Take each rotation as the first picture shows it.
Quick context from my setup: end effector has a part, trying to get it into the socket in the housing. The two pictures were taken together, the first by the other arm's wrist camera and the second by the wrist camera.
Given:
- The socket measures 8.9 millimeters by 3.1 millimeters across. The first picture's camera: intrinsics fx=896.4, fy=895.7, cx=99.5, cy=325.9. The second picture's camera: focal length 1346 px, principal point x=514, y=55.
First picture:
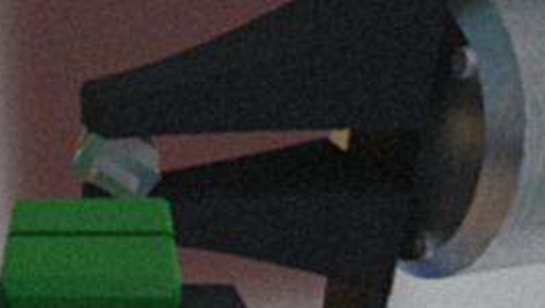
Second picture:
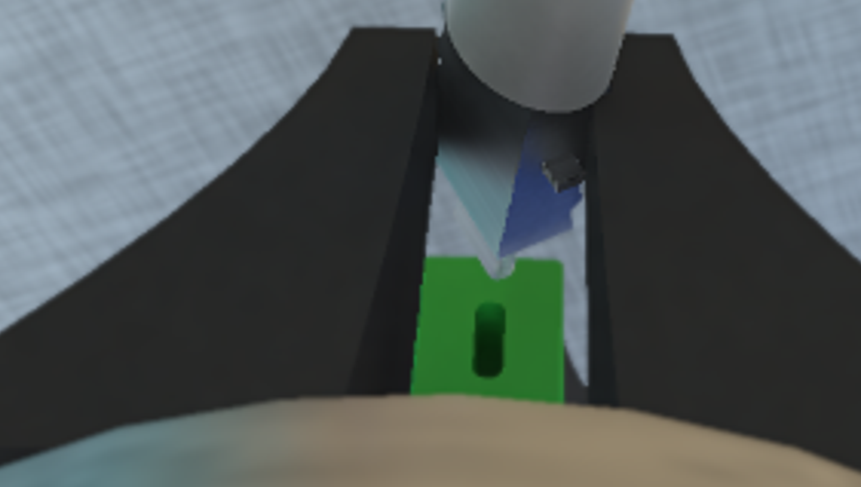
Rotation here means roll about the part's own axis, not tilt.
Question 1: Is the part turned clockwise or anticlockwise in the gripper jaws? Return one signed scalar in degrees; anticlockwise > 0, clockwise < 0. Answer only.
-31
